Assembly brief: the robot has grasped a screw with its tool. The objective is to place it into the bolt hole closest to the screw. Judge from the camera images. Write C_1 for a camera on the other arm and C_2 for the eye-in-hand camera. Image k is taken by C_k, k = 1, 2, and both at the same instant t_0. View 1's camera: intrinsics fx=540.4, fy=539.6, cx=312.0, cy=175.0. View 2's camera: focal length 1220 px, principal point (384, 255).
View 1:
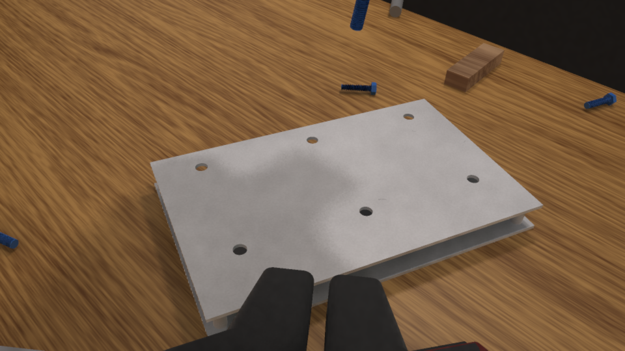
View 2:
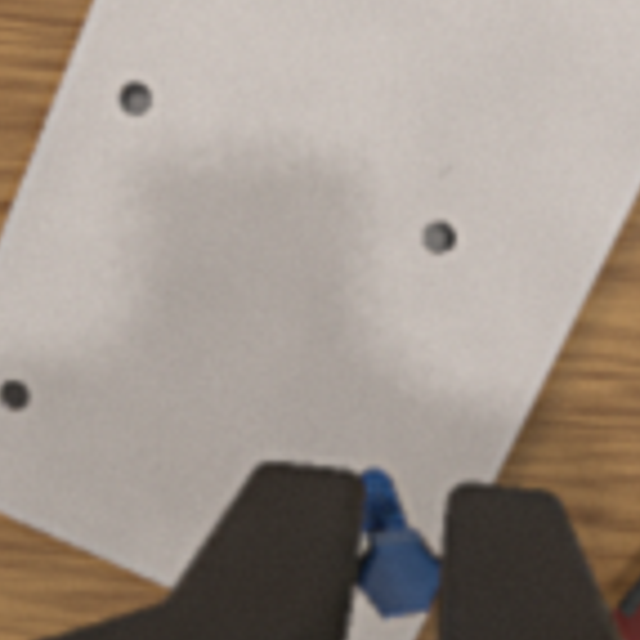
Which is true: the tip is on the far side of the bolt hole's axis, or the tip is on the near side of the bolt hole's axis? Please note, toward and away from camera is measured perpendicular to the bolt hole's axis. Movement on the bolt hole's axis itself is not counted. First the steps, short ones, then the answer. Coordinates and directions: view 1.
Tip at (356, 27), bolt hole at (366, 211)
Gap along the axis ≈ 80.1 mm
Pushed straight in, it lands at (339, 218)
Its miss has a component of 9.8 px to the near side
Scale that way ≈ 1.74 px/mm
Offset = 9.8 / 1.74 = 5.6 mm
Answer: Near side

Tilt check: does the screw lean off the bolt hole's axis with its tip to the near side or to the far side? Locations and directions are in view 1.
Far side

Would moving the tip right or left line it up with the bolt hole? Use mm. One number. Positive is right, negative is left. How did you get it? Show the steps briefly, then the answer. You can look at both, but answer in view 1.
Tip at (356, 27), bolt hole at (366, 211)
Gap along the axis ≈ 80.1 mm
Pushed straight in, it lands at (339, 218)
Its miss has a component of 26.1 px left
Scale that way ≈ 2.52 px/mm
Offset = 26.1 / 2.52 = 10.4 mm
Answer: 10.4
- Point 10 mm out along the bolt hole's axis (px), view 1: (368, 192)
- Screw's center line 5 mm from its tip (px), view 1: (359, 12)
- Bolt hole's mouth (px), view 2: (439, 237)
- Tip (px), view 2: (373, 486)
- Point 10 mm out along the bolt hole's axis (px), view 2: (438, 248)
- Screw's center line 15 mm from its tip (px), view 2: (394, 554)
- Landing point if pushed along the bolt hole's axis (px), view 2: (403, 302)

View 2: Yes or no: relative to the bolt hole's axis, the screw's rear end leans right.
Yes

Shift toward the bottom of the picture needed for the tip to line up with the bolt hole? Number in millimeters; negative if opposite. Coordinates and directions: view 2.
-10.4

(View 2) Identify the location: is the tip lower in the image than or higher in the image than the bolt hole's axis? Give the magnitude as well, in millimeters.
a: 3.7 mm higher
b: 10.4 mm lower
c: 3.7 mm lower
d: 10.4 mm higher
b
